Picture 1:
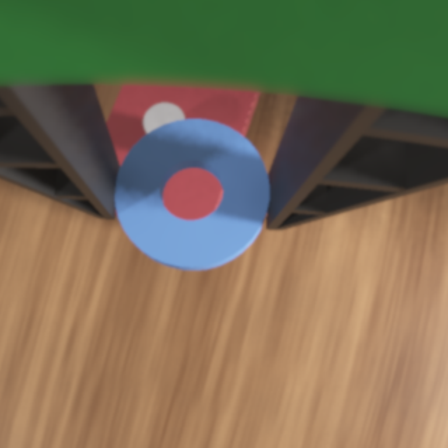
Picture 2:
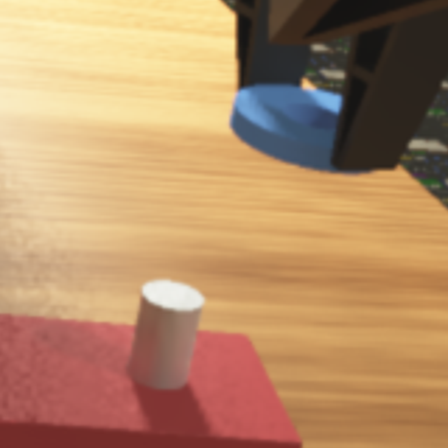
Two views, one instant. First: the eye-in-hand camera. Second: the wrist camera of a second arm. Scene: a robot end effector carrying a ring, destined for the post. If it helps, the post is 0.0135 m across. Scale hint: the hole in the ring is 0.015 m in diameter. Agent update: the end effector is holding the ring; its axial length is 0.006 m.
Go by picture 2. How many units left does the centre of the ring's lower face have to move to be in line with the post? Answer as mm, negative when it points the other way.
22.0
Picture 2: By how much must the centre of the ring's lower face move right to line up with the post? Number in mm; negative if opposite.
-22.0
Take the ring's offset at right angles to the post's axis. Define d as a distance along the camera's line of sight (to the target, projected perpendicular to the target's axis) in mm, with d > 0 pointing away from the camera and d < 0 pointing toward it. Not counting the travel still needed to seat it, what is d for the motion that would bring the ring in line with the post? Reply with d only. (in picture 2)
-29.2
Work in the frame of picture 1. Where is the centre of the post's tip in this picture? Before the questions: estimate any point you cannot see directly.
(164, 121)
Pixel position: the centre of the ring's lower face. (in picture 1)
(193, 196)
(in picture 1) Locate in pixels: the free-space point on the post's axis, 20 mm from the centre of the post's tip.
(158, 92)
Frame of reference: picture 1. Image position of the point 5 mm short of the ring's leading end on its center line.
(191, 190)
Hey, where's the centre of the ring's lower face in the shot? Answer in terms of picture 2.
(309, 139)
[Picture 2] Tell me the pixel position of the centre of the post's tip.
(172, 295)
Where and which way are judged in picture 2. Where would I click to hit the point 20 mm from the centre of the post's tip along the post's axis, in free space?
(189, 210)
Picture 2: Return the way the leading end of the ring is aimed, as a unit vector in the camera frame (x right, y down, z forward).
[-0.16, 0.90, 0.41]
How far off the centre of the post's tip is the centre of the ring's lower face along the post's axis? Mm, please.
31.4 mm
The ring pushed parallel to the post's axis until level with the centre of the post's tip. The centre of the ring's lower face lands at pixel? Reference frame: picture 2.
(280, 266)
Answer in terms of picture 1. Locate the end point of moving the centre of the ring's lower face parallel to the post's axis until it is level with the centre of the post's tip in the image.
(195, 225)
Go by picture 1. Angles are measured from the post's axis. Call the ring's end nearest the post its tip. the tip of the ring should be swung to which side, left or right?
left
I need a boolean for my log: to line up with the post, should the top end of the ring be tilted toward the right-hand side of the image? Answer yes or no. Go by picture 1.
yes
